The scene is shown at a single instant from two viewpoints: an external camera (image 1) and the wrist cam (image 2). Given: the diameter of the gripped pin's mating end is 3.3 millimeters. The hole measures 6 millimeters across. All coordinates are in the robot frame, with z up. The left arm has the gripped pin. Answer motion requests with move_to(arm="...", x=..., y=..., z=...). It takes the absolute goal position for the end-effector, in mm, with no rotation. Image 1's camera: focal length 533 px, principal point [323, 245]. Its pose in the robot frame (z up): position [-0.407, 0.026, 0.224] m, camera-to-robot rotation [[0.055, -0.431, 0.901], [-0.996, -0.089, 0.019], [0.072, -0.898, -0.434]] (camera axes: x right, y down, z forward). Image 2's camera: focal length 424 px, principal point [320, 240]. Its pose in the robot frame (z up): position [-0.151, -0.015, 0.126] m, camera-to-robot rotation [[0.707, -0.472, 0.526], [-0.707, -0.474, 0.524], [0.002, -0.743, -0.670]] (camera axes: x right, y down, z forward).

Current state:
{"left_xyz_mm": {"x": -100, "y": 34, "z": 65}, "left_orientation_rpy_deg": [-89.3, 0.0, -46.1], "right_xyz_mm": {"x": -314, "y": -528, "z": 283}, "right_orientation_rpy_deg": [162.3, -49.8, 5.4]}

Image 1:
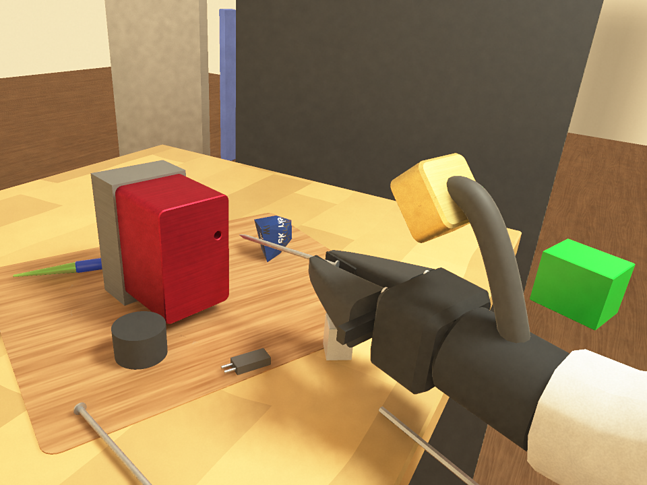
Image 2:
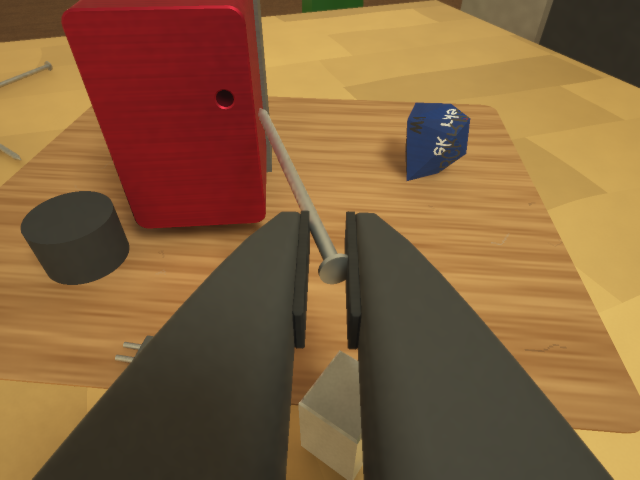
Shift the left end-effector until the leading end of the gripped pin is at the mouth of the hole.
move_to(arm="left", x=-104, y=48, z=65)

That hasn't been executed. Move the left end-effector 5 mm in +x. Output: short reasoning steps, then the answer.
Now at {"x": -100, "y": 34, "z": 65}
Move by {"x": 5, "y": 0, "z": 0}
x: -100 + 5 = -95
y: 34 + 0 = 34
z: 65 + 0 = 65
Answer: move_to(arm="left", x=-95, y=34, z=65)
